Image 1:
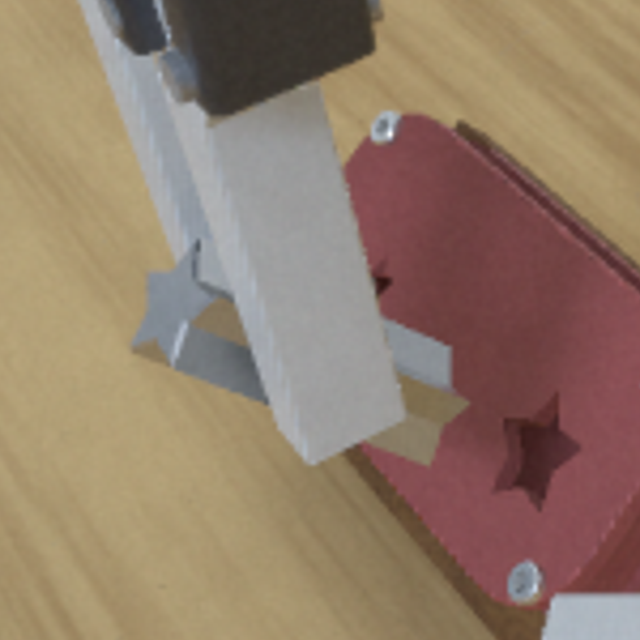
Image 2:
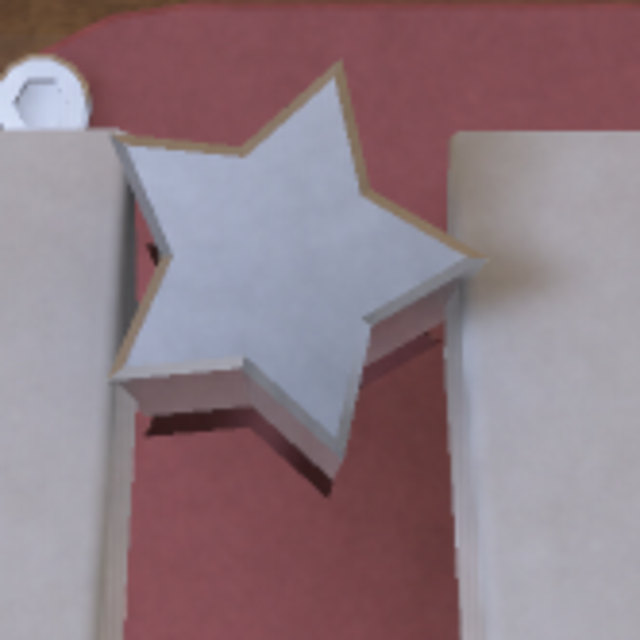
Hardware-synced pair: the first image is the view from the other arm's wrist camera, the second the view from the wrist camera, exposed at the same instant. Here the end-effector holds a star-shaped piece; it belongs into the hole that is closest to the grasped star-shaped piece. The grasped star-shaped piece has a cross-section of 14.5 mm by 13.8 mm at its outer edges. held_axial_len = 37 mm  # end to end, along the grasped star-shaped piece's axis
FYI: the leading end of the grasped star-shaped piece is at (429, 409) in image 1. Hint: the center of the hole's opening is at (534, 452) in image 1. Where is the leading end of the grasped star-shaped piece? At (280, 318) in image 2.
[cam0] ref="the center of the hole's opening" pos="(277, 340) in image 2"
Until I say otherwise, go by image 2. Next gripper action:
It's lined up and straight, so guide it straight in.
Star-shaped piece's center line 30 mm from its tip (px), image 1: (225, 326)
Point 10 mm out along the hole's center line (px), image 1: (477, 429)
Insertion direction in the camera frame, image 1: [0.65, 0.29, 0.70]
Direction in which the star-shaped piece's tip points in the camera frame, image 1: [0.65, 0.30, 0.70]
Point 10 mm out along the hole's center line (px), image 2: (276, 328)
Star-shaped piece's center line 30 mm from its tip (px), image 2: (277, 270)
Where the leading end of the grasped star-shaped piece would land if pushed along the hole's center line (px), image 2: (281, 340)
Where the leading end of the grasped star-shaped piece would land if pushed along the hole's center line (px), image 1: (533, 451)
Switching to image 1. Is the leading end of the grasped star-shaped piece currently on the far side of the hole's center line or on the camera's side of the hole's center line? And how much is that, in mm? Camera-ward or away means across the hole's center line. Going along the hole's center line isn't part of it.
Far side, 0.2 mm
